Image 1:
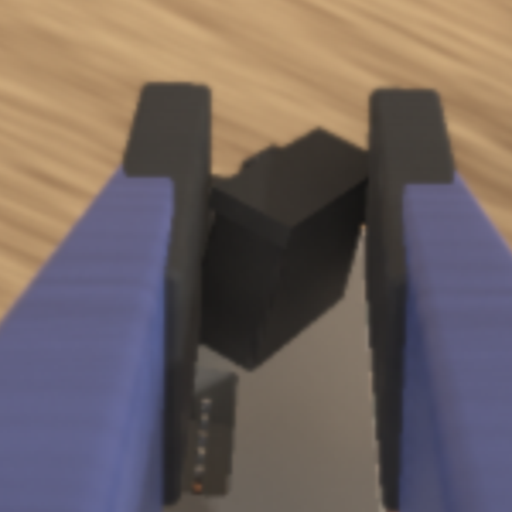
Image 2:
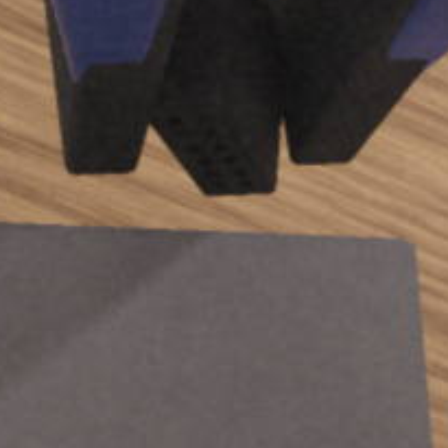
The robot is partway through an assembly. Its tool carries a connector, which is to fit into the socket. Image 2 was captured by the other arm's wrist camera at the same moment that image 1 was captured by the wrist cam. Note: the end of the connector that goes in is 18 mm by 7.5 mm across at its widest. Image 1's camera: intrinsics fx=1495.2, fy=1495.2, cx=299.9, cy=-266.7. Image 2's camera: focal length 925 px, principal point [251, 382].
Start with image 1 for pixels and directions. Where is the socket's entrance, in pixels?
[191, 425]
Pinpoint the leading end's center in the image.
[266, 315]
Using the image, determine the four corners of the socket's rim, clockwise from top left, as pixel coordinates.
[157, 362], [238, 372], [229, 498], [136, 487]
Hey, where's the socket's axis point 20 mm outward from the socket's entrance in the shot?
[216, 227]
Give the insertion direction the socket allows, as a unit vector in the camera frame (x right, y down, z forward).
[-0.13, 0.98, 0.17]
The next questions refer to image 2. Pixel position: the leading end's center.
[212, 154]
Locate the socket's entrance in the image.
[152, 279]
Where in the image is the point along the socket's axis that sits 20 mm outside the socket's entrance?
[146, 60]
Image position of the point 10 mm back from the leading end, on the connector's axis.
[221, 52]
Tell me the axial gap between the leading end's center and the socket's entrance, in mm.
12 mm
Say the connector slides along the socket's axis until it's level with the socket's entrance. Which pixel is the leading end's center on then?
[217, 282]
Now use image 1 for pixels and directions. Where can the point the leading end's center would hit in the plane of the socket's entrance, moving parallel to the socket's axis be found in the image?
[250, 430]
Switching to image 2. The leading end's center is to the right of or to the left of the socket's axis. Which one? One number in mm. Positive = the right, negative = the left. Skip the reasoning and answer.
5
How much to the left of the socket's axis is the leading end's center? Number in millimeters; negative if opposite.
-5
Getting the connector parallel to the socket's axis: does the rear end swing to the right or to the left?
Left
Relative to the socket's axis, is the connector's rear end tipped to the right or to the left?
Right
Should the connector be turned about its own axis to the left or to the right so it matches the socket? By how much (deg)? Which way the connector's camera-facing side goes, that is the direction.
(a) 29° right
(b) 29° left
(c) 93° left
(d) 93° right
a
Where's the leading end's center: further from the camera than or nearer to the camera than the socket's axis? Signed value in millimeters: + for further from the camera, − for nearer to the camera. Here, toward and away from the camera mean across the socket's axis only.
1
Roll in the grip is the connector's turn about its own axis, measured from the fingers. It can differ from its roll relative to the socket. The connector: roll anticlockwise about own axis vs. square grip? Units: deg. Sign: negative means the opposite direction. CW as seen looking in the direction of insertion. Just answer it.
-29
